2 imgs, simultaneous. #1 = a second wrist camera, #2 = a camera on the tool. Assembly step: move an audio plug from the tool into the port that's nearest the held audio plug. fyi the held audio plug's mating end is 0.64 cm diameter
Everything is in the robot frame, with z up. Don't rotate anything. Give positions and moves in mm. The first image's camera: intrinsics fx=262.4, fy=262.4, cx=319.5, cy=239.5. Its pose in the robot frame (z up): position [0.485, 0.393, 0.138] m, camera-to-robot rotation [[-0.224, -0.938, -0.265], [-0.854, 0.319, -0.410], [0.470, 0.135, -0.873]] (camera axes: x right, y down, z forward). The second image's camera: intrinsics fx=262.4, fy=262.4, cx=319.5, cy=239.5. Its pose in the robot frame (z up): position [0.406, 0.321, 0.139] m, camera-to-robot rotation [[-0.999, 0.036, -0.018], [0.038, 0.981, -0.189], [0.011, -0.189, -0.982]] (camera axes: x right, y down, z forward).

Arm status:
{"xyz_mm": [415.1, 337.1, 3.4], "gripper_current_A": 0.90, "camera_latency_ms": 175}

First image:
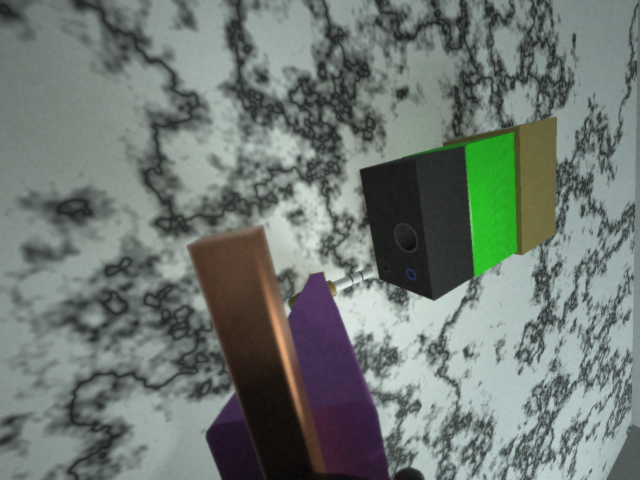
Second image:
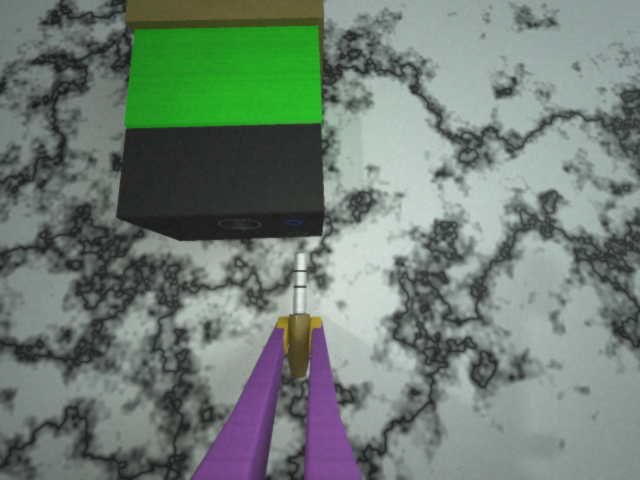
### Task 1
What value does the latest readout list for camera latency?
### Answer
175 ms
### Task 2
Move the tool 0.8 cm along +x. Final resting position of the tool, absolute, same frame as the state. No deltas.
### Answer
[423.1, 337.1, 3.4]
